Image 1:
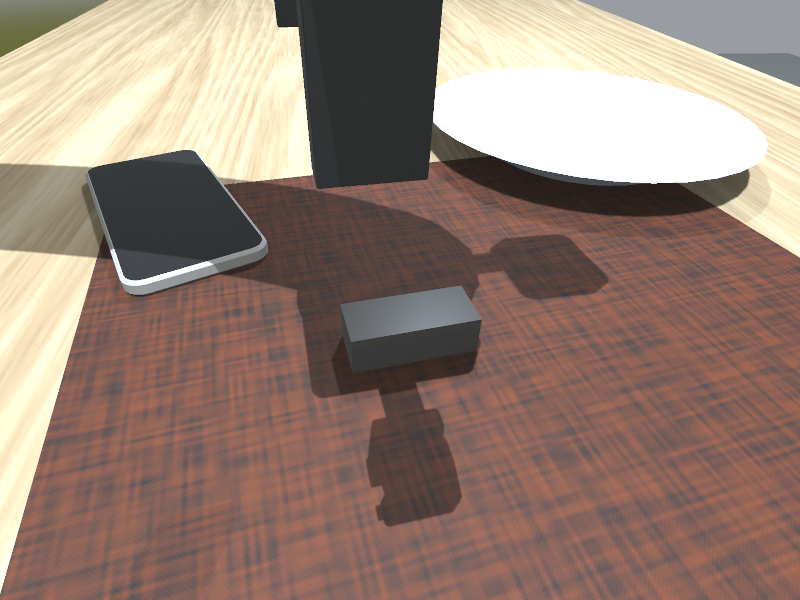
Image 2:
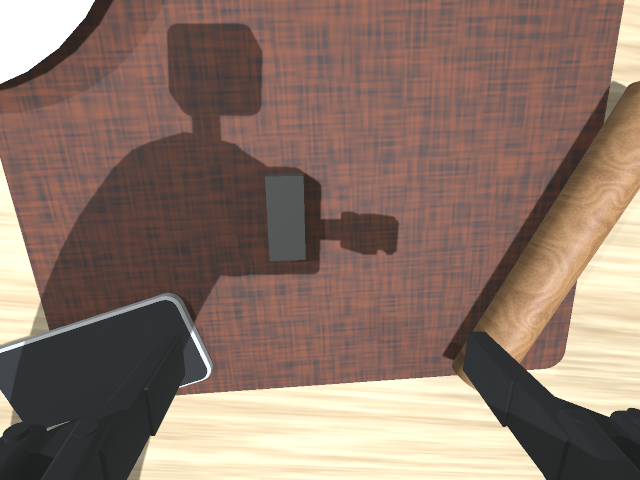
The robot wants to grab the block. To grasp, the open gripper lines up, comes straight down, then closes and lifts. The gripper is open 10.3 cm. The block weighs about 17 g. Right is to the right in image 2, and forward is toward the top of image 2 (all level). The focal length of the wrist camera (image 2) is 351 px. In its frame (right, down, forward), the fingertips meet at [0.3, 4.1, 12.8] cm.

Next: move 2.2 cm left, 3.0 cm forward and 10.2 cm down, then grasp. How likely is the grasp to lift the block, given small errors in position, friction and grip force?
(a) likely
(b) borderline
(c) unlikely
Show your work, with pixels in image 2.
Open fingertips: [195, 215] and [362, 217]
Their height above the table: 0.9 cm
Way in: clear.
The fingers overlap it by 0.8 cm from their tips.
Width at the pads: 2.1 cm
Once gripped, the pads press on it head-on.
Weight: about 17 g
Center of mass: [286, 216], 0.0 cm horizontally from the middle of where it's gripped
The pads can hold that.
Answer: a

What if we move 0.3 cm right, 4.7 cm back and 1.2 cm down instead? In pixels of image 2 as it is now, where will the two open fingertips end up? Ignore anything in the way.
[212, 432] and [448, 426]

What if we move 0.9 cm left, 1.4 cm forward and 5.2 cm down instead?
[196, 267] and [405, 267]

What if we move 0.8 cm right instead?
[207, 354] and [486, 350]

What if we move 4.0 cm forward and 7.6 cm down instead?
[221, 206] and [411, 207]

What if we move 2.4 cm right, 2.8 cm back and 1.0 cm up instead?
[251, 437] and [530, 429]

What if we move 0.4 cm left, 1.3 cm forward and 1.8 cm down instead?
[183, 299] and [438, 298]

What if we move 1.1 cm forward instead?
[180, 326] and [468, 324]
